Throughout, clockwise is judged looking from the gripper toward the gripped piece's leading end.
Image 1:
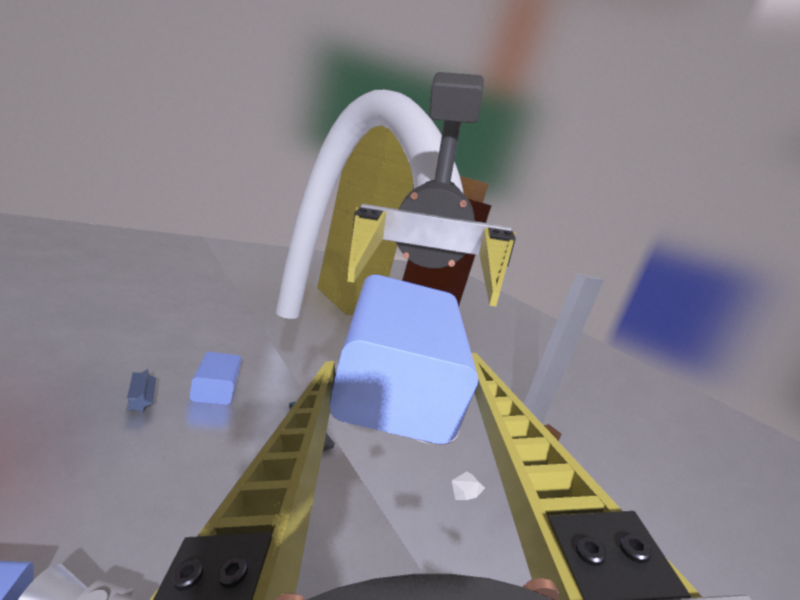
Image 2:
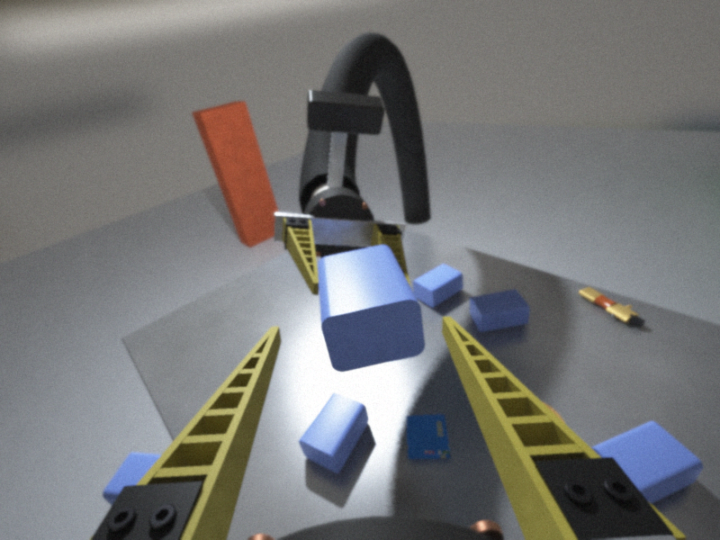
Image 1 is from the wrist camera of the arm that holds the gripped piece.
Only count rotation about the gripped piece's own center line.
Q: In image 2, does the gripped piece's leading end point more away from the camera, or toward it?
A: Toward

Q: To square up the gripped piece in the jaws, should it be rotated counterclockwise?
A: Yes
